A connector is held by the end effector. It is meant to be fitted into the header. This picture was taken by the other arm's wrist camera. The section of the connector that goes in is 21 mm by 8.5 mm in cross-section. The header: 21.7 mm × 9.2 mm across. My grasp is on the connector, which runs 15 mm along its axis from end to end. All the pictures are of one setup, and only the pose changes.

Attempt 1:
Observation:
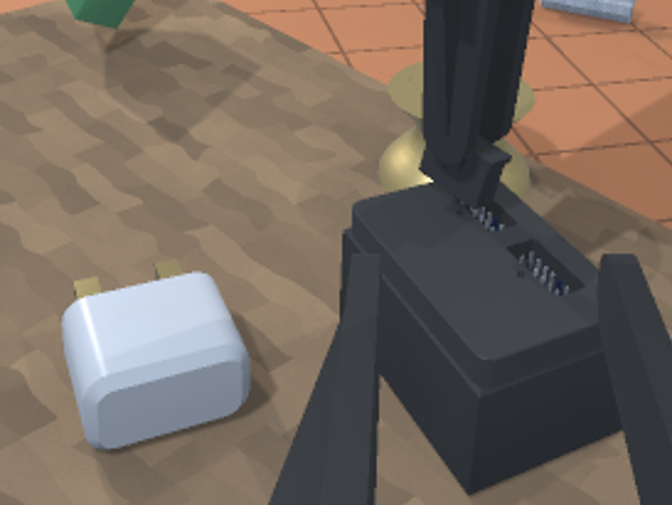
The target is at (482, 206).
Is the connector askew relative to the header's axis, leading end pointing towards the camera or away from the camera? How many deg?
Towards, 2.0°
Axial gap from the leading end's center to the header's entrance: 5 mm

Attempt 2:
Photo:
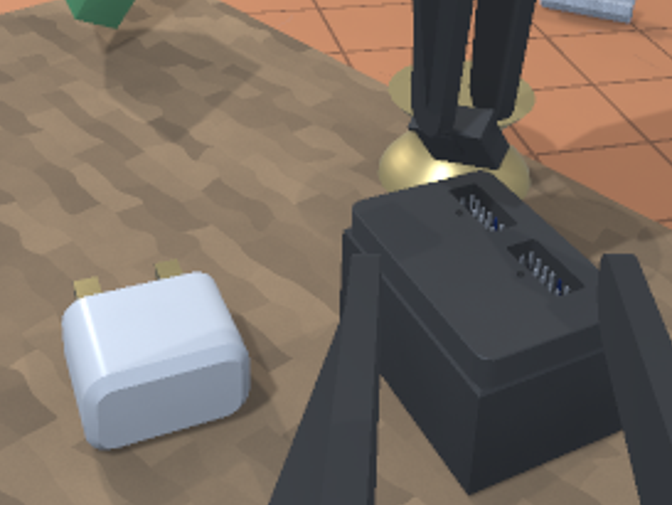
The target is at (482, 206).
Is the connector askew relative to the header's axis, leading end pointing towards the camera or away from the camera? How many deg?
Away, 23.6°
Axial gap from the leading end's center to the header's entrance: 16 mm

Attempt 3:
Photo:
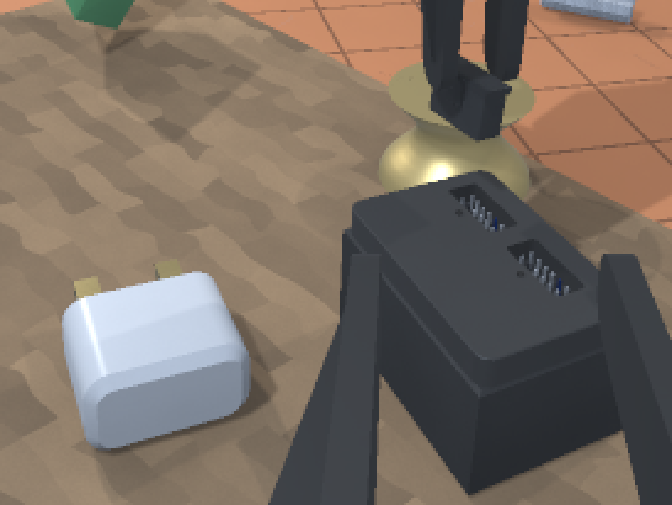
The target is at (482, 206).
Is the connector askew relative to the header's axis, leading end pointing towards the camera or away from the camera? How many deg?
Towards, 2.4°
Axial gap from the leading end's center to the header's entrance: 20 mm

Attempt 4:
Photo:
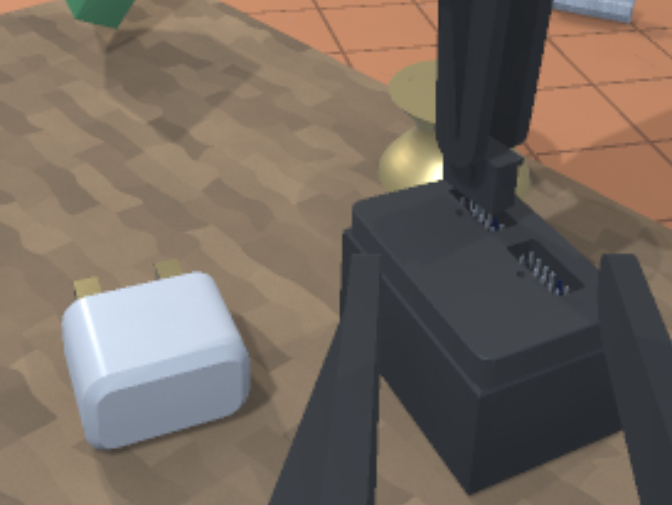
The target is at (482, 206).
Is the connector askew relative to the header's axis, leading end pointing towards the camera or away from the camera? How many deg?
0.0°
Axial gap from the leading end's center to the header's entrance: 6 mm

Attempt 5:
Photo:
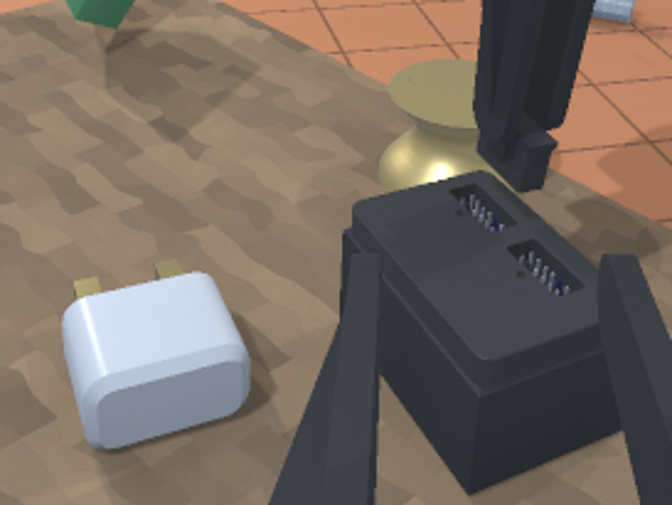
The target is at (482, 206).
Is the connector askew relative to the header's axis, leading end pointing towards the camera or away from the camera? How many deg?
Away, 1.1°
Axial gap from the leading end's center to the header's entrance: 12 mm

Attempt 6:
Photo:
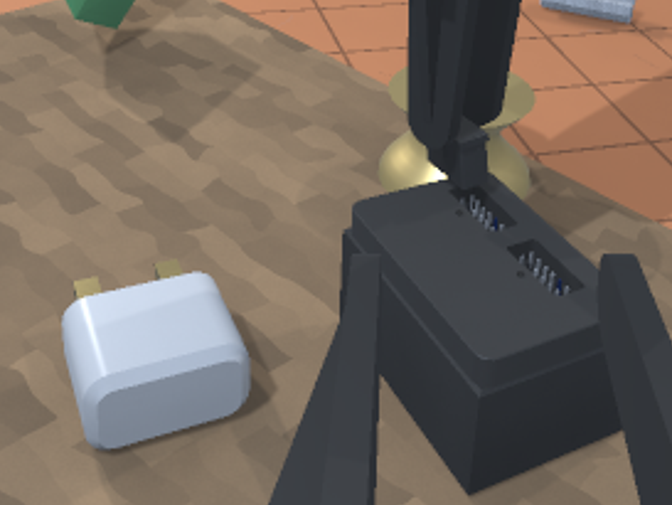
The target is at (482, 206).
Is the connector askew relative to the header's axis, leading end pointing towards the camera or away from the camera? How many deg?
Towards, 1.4°
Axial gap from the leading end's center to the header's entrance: 3 mm

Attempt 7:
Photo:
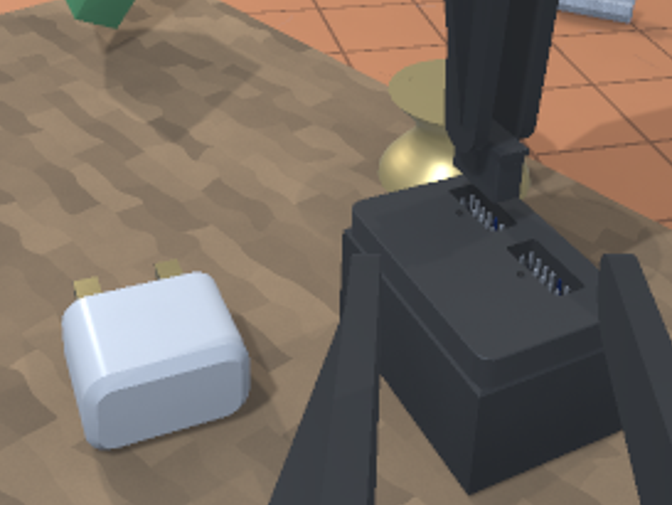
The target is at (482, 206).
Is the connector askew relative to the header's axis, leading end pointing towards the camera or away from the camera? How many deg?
0.0°
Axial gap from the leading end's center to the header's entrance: 8 mm

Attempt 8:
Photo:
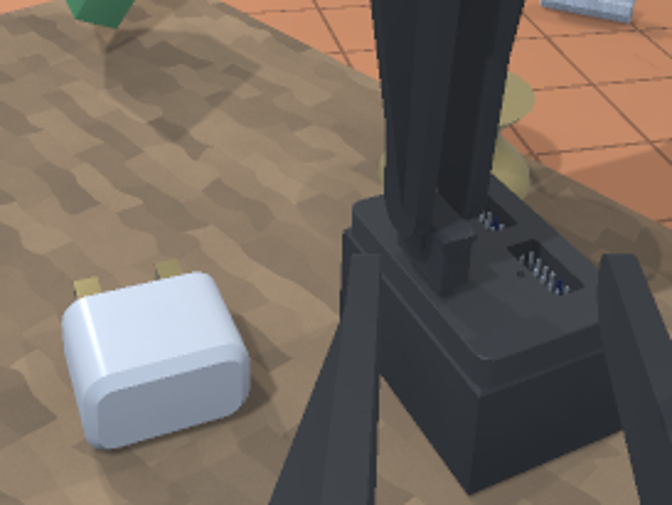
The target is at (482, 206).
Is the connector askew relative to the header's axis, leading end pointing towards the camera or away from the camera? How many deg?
Away, 1.8°
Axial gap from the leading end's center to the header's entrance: 3 mm
